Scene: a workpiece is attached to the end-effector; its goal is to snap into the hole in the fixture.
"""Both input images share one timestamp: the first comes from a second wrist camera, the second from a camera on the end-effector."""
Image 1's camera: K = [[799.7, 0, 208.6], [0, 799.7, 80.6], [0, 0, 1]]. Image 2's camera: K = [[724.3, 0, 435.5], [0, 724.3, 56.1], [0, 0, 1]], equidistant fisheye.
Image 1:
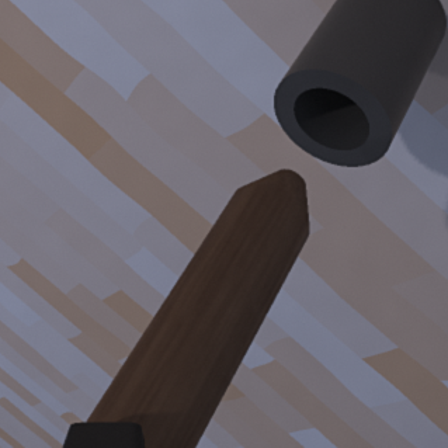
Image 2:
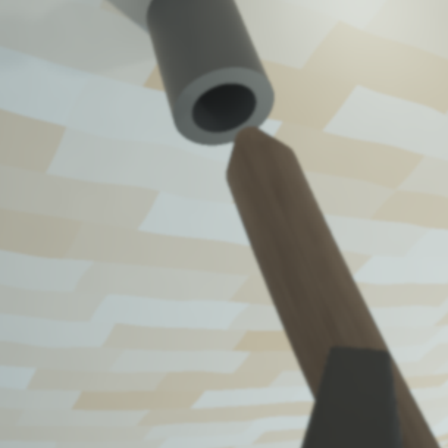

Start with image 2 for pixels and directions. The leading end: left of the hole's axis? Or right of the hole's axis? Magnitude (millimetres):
right, 3 mm

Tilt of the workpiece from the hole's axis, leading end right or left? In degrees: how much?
0.0°

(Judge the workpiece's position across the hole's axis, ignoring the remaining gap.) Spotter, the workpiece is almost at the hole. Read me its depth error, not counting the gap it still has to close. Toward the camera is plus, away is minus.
+4 mm

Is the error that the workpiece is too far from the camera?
No
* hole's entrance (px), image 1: [330, 119]
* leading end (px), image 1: [291, 181]
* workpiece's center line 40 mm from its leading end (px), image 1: [180, 367]
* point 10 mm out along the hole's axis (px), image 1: [309, 155]
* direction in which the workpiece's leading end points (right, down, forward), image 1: [0.47, -0.60, 0.65]
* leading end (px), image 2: [248, 136]
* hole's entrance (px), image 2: [224, 108]
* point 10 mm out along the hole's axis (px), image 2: [236, 141]
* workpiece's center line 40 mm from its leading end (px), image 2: [317, 300]
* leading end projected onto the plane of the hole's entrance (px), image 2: [231, 92]
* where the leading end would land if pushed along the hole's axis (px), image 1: [319, 132]
